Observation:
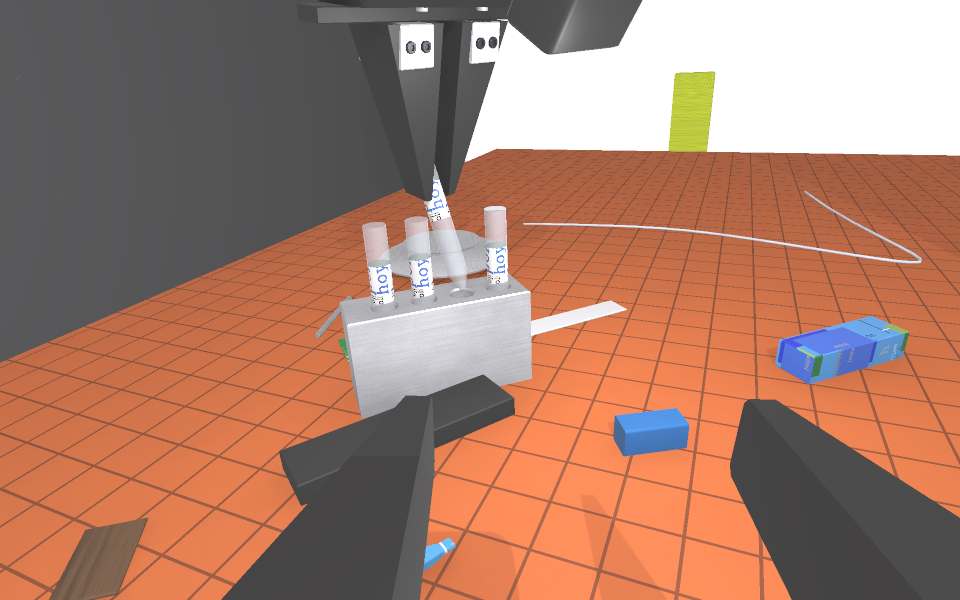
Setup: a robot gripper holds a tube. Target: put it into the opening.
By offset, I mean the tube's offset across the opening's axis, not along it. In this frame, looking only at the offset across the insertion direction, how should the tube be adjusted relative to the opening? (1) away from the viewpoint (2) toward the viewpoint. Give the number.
2
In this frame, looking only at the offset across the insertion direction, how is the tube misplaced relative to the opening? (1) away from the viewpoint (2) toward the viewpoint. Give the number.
1
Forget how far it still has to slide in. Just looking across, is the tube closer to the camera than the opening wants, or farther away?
farther away
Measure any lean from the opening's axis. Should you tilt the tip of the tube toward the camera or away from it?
away
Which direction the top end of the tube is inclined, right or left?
It is inclined to the left.
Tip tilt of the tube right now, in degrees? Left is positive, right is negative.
-14°
